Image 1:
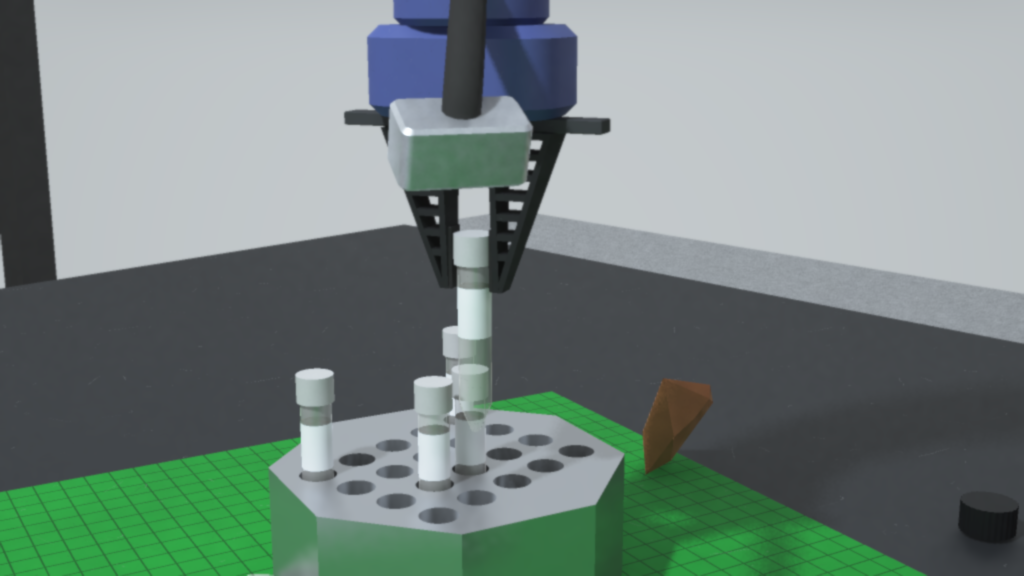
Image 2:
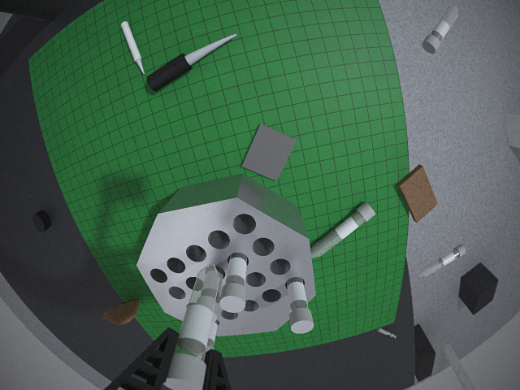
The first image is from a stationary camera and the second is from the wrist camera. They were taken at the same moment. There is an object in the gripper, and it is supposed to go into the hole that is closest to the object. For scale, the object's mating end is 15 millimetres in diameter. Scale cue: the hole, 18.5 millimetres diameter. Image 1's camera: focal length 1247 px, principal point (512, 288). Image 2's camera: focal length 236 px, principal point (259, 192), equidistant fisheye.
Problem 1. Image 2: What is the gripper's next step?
It's lined up and straight, so push it straight in.
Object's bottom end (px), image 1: (475, 430)
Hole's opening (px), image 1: (476, 497)
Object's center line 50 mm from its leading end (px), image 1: (474, 325)
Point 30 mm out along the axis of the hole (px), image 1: (476, 436)
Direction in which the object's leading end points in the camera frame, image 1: [0.00, 0.97, 0.23]
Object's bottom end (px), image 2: (212, 265)
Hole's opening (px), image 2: (218, 239)
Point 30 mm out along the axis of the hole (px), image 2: (212, 261)
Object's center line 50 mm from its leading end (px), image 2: (197, 319)
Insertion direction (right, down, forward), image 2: [0.01, -0.36, 0.93]
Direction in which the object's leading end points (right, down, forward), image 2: [0.00, -0.35, 0.94]
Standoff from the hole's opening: 3.2 cm
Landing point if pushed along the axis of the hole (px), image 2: (218, 240)
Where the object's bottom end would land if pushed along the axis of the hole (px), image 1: (476, 496)

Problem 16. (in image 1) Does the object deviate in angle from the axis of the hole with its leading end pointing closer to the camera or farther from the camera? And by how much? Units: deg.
0°

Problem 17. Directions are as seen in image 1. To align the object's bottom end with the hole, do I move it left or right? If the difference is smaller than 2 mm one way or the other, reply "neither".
neither
